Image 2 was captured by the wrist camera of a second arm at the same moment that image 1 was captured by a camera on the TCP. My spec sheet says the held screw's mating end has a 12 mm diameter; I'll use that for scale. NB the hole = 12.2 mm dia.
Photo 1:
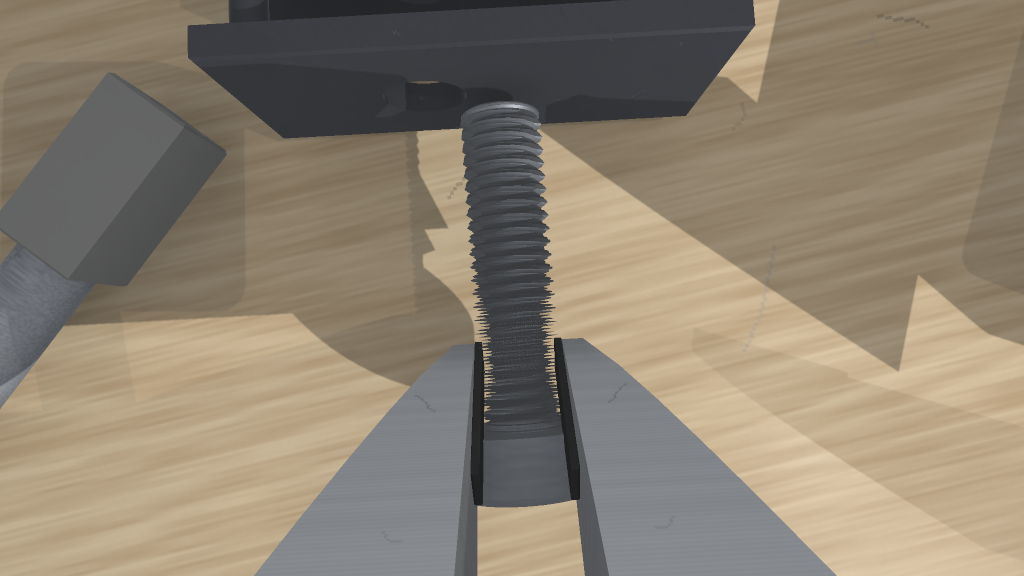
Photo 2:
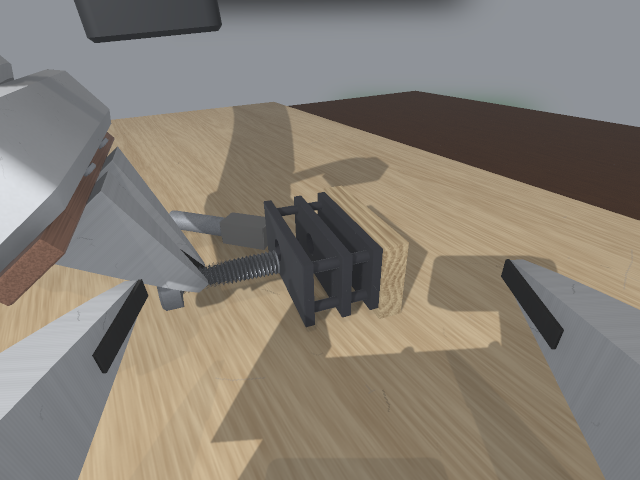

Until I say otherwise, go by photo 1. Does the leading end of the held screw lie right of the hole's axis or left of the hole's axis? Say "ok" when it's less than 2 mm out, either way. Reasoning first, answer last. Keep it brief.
Tip at (499, 114), hole at (425, 97)
Gap along the axis ≈ 3.4 mm
Pushed straight in, it lands at (498, 92)
Its miss has a component of 73.5 px right
Scale that way ≈ 6.8 px/mm
Offset = 73.5 / 6.8 = 10.8 mm
Answer: Right
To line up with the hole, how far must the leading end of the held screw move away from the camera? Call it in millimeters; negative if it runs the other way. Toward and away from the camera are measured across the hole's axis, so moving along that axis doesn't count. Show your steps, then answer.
Photo 1: tip at (499, 114), hole at (425, 97)
Photo 2: tip at (276, 261), hole at (278, 250)
Let g be the gap along the axis, d the offset away from photo 1's camera, and s the offset to the right in photo 1
s ≈ 10.8 mm
In photo 1 it looks 2.6 mm out along the axis: 0.94 g + 0.35 d - 0.02 s = 2.6
In photo 2 it looks 5.4 mm across the axis (down is positive): 0.82 d + 0.58 s = 5.4
Solving: g = 3.4 mm, d = -1.1 mm
Answer: +1.1
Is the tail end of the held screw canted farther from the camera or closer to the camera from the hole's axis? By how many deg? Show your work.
Tip at (499, 114)
50 mm back along its center line: (526, 461)
If it were straight, that would be at (518, 460)
The difference has a component of 1.3 px closer to the camera
At about 1.43 px/mm, that's 1.3 / 1.43 = 0.9 mm
Its tail end leans asin(0.9 / 50) = 1° that way, so its tip points farther from the camera
Answer: 1 degree closer
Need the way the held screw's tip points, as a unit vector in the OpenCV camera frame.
[-0.08, -0.99, 0.09]
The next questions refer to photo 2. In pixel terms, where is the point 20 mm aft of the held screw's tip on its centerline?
(235, 270)
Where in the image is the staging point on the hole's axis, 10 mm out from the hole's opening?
(258, 254)
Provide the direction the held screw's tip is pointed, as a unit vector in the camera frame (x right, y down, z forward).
[0.93, -0.18, 0.32]
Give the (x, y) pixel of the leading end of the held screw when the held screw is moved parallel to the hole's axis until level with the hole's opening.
(283, 260)
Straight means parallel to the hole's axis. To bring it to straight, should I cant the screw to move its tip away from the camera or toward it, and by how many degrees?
Tip toward the camera, 2°
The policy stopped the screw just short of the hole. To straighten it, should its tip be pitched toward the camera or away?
Its tip should be pitched toward the camera.
